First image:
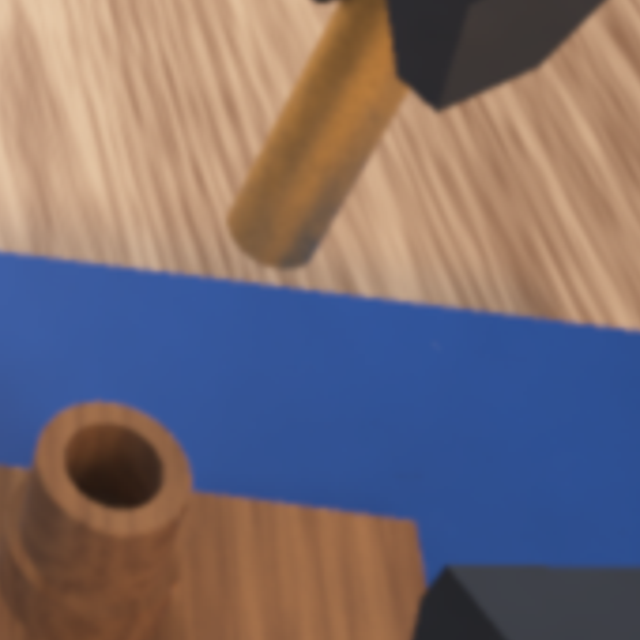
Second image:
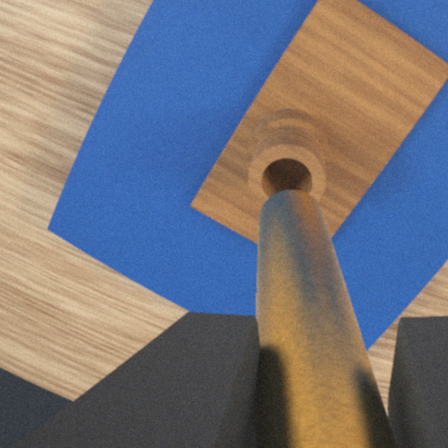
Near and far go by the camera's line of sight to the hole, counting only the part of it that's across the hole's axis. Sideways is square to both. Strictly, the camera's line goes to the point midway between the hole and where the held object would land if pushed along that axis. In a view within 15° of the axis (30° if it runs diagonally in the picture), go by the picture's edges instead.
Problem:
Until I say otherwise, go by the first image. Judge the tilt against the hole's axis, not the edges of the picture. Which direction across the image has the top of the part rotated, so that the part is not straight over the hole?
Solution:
Right
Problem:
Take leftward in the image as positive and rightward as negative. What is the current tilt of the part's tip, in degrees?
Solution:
7°
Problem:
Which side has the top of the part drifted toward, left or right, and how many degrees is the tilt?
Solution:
Right, 7°
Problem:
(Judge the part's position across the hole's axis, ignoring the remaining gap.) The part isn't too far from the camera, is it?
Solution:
Yes, it is.
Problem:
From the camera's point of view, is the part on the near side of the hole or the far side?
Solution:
The far side.
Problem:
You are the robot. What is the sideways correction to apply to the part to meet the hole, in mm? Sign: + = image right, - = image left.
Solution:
-10.5 mm
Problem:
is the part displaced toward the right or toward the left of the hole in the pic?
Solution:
toward the right
